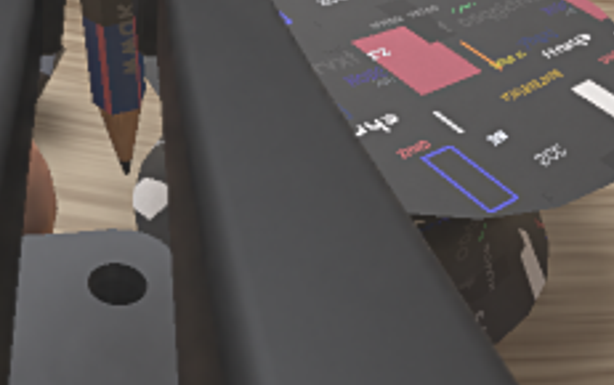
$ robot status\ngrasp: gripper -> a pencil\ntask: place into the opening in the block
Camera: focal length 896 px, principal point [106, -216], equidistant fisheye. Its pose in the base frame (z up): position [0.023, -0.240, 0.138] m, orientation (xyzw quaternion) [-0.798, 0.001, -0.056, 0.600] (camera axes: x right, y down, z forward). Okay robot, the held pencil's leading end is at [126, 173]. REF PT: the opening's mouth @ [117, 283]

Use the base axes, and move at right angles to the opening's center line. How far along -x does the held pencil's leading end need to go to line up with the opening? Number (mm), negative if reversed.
1.0
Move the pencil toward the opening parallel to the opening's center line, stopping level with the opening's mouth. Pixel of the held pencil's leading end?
[118, 232]
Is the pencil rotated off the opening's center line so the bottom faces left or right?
Right
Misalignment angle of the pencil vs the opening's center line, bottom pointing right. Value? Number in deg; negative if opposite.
9
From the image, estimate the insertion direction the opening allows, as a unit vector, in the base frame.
[0.00, 0.00, -1.00]
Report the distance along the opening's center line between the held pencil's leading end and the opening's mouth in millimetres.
12.1 mm
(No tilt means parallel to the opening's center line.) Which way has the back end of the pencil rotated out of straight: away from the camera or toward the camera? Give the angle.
Toward the camera, 8°
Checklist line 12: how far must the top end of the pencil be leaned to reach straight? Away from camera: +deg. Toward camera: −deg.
8°
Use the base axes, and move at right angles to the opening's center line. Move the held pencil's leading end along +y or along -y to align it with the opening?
-y
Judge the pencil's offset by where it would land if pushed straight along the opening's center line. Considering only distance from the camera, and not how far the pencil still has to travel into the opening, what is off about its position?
It is too far from the camera
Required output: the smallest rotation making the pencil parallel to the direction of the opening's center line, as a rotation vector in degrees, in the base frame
[-6, 10, 0]
